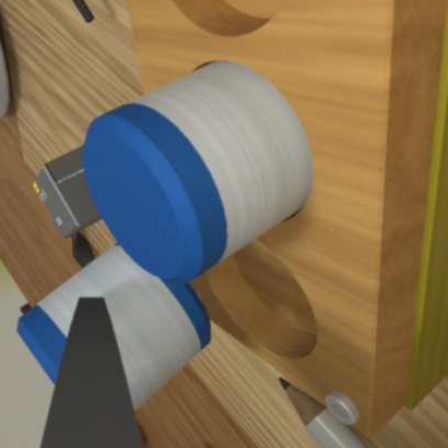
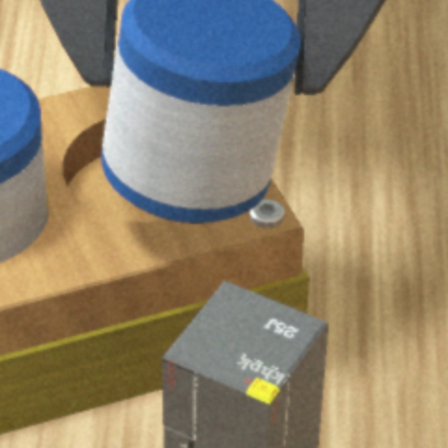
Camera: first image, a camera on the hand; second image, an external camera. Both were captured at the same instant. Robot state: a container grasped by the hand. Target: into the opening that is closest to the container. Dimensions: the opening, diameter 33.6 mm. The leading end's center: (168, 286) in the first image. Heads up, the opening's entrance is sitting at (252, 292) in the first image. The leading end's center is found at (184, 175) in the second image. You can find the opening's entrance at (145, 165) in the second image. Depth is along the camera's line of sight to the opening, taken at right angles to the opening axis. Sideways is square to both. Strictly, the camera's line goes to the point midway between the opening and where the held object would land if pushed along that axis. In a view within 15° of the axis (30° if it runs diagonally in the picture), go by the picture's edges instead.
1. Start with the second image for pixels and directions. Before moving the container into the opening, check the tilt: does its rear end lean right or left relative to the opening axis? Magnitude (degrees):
7.8 degrees right
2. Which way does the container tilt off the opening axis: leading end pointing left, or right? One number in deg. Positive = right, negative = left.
-7.8
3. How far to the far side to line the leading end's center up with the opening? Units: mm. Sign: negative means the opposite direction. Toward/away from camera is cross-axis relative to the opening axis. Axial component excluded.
+15.6
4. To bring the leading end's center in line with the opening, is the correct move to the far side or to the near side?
far side
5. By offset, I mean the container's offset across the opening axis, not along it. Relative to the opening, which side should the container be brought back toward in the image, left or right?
Left
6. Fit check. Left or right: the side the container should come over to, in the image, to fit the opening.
Left
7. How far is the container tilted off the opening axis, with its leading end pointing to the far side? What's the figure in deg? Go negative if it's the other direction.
-3.1
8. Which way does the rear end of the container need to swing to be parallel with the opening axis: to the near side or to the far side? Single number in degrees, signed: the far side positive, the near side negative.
-3.1
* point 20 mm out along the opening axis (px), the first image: (186, 340)
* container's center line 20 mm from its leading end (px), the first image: (106, 337)
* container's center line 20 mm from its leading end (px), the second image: (199, 90)
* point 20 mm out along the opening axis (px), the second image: (144, 86)
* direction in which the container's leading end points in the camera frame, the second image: [-0.11, 0.75, 0.66]
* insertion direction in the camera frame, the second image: [0.03, 0.72, 0.70]
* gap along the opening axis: 10.9 mm
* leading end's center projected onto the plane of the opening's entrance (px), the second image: (184, 217)
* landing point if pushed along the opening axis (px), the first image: (201, 264)
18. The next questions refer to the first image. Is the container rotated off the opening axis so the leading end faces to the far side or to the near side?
near side
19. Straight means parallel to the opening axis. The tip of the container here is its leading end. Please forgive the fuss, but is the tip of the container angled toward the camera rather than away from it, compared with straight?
Yes
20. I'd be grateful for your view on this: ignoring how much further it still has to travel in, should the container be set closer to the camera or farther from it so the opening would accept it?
closer
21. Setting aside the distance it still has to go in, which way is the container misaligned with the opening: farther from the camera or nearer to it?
Farther
